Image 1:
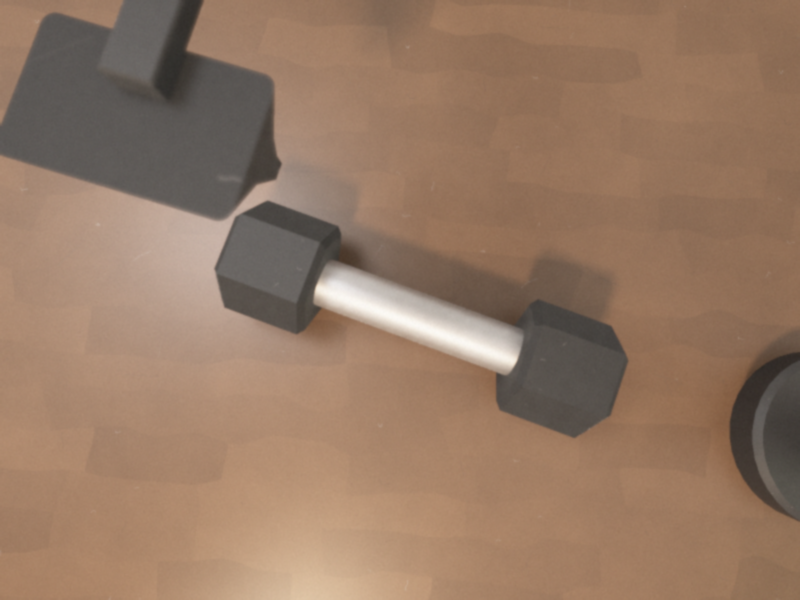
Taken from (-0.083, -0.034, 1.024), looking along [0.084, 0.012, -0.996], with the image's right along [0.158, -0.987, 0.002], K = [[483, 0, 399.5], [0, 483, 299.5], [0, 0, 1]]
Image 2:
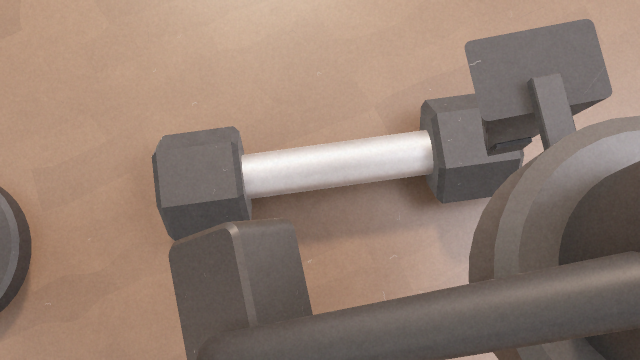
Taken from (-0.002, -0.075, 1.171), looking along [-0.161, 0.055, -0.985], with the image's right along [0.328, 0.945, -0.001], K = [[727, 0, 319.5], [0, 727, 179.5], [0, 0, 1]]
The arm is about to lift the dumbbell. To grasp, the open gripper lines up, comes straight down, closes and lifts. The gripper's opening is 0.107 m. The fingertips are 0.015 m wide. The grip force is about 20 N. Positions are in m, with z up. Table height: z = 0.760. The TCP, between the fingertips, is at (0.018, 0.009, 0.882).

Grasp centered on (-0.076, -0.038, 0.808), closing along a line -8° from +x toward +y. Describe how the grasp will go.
The fingers miss it, and close on air.
